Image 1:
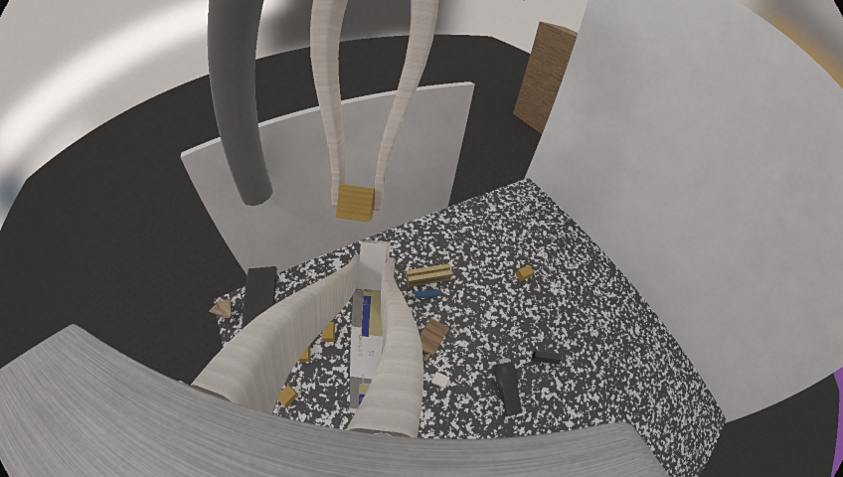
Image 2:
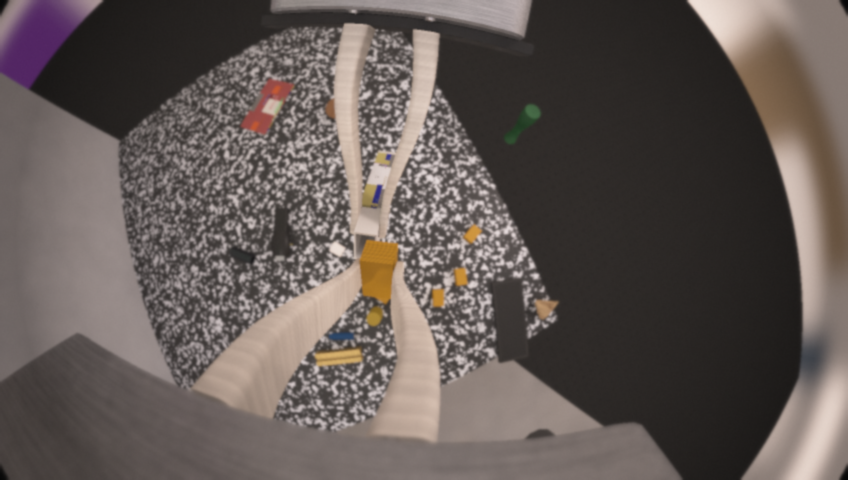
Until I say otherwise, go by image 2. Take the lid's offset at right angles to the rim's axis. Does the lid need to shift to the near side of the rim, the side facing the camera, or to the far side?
far

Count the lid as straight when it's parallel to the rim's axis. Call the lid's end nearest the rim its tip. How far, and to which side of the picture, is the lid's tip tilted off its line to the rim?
4° to the right

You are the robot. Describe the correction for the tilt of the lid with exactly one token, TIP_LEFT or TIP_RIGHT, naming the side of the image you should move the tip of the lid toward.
TIP_LEFT

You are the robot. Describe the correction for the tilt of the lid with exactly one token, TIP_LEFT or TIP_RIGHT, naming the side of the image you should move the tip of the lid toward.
TIP_LEFT

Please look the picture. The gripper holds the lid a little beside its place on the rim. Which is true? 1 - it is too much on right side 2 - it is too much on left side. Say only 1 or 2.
1

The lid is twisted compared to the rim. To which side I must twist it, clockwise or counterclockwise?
Clockwise

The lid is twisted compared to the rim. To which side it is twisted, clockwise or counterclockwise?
Counterclockwise

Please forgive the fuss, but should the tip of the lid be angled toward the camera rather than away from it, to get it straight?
Yes

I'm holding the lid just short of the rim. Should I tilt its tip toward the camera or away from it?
Toward the camera.

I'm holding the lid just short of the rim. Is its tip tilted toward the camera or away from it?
Away from the camera.
